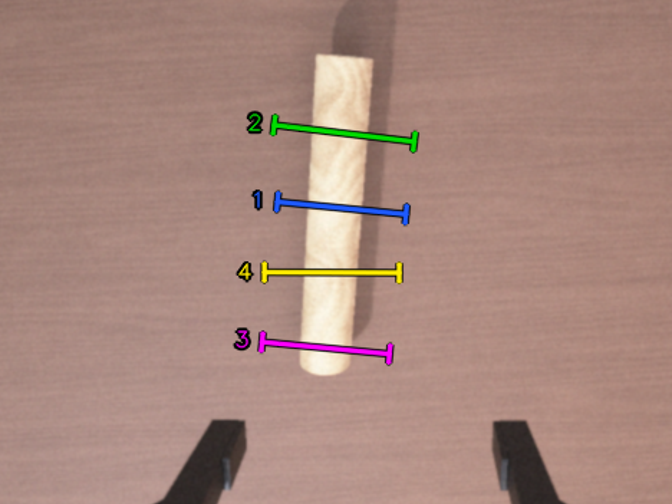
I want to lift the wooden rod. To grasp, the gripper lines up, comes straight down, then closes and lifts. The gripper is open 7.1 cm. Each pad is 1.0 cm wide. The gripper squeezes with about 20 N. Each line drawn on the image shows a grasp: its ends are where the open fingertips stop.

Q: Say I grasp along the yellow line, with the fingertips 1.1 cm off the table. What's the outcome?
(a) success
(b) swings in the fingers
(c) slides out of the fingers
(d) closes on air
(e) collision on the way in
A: a
